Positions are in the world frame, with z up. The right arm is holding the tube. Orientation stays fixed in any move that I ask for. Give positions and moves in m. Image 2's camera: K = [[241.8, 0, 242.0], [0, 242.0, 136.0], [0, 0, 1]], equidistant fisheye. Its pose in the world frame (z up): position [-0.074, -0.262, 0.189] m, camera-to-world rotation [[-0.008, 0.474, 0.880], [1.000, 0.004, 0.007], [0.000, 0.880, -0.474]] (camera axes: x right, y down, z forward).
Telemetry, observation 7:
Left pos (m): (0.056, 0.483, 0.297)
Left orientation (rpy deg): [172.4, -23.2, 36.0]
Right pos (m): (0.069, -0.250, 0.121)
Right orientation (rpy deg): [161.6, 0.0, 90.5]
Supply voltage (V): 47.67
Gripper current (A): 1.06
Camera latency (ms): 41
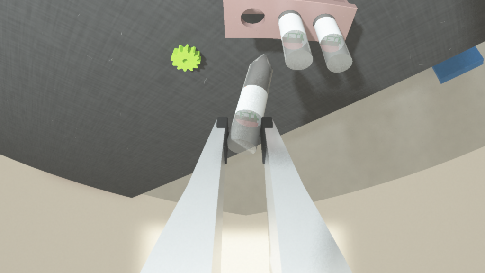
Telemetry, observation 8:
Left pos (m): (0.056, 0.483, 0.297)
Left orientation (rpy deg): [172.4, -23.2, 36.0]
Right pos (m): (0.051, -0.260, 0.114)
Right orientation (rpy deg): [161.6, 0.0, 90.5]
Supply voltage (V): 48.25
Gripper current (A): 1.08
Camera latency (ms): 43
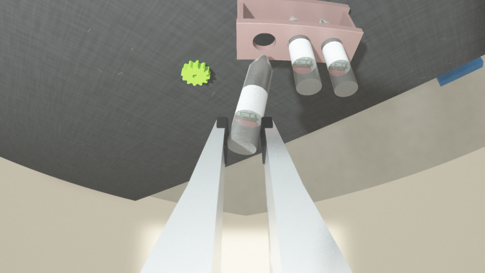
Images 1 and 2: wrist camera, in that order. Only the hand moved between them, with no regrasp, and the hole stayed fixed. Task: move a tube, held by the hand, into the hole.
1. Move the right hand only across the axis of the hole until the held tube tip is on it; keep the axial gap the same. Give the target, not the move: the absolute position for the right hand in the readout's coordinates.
(0.043, -0.260, 0.114)
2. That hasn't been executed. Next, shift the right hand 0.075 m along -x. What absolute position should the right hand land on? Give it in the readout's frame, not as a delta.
(-0.024, -0.260, 0.114)
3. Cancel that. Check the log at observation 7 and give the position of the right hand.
(0.069, -0.250, 0.121)
